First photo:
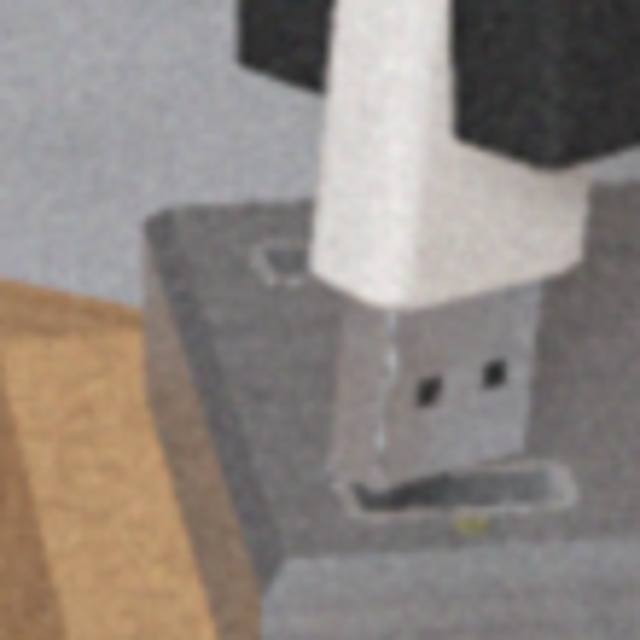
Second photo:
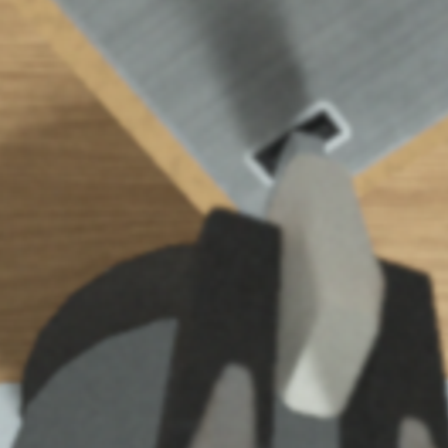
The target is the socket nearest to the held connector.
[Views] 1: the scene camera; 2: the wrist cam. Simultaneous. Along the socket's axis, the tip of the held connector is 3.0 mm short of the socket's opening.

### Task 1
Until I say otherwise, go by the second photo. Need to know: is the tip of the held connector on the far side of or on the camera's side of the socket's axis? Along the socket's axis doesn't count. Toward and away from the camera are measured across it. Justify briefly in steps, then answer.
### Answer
The second photo: leading end at [292, 174], socket at [297, 144]
The first photo: leading end at [425, 460], socket at [456, 491]
Let g be the gap along the axis, d the offset away from the second photo's camera, and s the offset to the right in the second photo
s ≈ -0.7 mm
In the second photo it looks 3.9 mm out along the axis: 0.46 g + 0.89 d = 3.9
In the first photo it looks 1.7 mm out along the axis: 0.91 g - 0.37 d - 0.17 s = 1.7
Solving: g = 2.9 mm, d = 2.9 mm
Answer: Far side
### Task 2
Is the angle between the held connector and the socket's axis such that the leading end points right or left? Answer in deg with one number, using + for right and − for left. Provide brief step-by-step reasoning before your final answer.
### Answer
Leading end at [292, 174]
30 mm back along its center line: [316, 290]
If it were straight, that would be at [297, 304]
The difference has a component of 19.3 px right
At about 9.01 px/mm, that's 19.3 / 9.01 = 2.1 mm
Its tail end leans asin(2.1 / 30) = 4° that way, so its leading end points left
Answer: -4
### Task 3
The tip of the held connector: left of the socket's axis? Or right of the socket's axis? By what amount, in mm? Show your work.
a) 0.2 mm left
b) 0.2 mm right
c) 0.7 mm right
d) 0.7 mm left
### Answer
Leading end at [292, 174], socket at [297, 144]
Gap along the axis ≈ 3.0 mm
Pushed straight in, it lands at [292, 163]
Its miss has a component of 5.5 px left
Scale that way ≈ 7.48 px/mm
Offset = 5.5 / 7.48 = 0.7 mm
Answer: d
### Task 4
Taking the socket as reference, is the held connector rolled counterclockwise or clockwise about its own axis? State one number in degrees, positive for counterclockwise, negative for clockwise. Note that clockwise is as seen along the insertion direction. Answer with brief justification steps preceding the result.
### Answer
Across its leading end, its midline runs from [276, 169] to [308, 178]
Matched to the socket, that would run from [282, 162] to [303, 186]
So it's rolled about 33° counterclockwise
Answer: 33
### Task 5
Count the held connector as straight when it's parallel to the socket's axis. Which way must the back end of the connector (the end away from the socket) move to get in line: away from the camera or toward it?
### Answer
Away from the camera
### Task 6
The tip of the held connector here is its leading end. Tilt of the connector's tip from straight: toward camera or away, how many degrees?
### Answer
Away, 3°
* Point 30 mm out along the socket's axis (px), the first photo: [462, 12]
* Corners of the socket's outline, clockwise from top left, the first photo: [349, 480], [550, 468], [565, 501], [361, 514]
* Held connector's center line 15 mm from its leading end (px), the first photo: [451, 220]
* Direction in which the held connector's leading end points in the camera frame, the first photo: [-0.10, 0.97, 0.20]
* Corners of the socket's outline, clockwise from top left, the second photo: [250, 156], [323, 106], [344, 132], [271, 180]
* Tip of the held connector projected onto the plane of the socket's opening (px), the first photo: [425, 507]
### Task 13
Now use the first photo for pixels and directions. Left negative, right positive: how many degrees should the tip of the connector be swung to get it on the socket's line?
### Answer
5°
